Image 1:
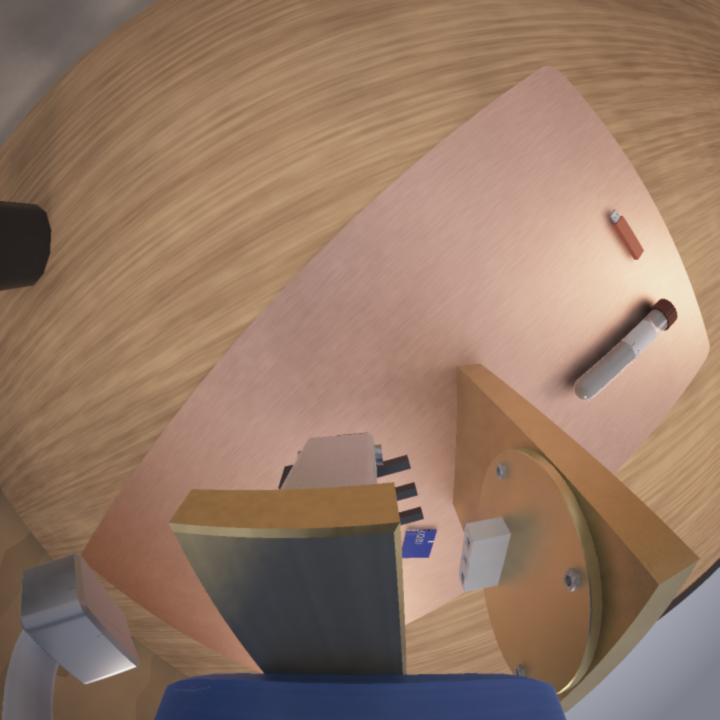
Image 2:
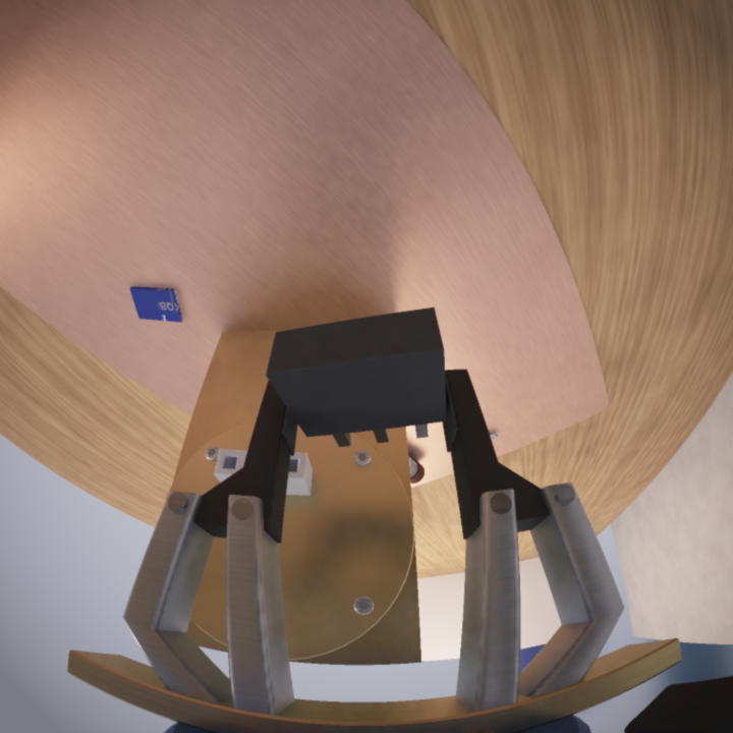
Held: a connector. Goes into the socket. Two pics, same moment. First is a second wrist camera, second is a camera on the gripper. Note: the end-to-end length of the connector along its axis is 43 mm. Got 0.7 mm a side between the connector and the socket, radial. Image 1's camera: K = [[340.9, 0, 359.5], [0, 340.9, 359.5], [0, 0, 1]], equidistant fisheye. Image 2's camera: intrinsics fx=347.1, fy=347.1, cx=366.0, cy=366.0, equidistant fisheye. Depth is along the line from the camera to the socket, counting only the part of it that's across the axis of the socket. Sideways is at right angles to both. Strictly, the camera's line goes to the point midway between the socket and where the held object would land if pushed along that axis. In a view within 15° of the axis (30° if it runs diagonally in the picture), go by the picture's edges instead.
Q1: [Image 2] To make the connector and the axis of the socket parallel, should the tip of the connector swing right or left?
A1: left
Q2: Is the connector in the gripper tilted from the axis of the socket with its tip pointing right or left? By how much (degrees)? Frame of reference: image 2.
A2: right, 11°
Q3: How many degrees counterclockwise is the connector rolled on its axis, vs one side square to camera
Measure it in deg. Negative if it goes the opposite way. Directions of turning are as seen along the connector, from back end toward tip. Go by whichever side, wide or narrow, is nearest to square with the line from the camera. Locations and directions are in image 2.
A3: -13
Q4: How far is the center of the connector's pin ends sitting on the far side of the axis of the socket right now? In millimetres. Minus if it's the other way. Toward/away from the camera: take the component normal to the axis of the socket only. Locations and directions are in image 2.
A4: -13.8
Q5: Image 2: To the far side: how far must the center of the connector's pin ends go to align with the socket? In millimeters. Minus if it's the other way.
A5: 13.8
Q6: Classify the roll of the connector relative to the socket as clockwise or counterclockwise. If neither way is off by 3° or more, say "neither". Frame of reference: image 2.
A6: neither
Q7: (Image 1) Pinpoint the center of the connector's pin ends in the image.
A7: [416, 488]
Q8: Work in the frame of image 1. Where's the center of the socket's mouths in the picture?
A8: [464, 560]
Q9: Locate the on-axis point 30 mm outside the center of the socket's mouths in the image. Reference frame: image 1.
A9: [395, 569]
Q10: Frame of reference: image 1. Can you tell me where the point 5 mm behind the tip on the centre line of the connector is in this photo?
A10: [402, 492]
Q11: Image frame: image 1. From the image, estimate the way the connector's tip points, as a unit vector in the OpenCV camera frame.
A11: [0.96, -0.28, -0.04]
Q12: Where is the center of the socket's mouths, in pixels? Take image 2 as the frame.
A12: [259, 463]
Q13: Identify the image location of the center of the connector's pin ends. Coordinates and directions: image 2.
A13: [383, 437]
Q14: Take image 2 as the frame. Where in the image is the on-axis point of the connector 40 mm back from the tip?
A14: [354, 348]
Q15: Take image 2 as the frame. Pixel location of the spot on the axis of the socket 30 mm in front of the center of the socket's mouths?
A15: [234, 419]
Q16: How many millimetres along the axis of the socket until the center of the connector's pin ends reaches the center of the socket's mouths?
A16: 21.6 mm
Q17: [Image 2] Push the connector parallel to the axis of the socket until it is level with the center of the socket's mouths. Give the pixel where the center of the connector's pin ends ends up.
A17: [380, 467]
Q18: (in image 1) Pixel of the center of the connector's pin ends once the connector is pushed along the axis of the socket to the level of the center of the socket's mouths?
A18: [475, 480]
